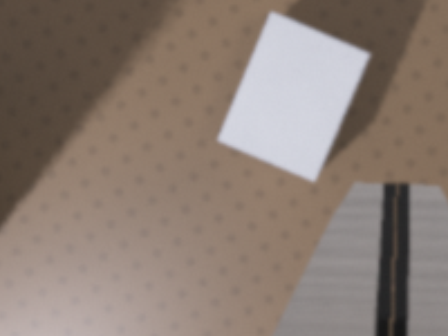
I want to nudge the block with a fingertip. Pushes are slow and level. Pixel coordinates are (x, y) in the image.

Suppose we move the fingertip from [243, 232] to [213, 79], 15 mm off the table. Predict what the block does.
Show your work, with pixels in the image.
In the image, it goes mostly up.
The center of mass is at [298, 95].
The push's line passes left of the center of mass.
Pushing up, left of the center of mass, turns it clockwise.
Answer: It slides, and turns clockwise by about 40° (seen from above).
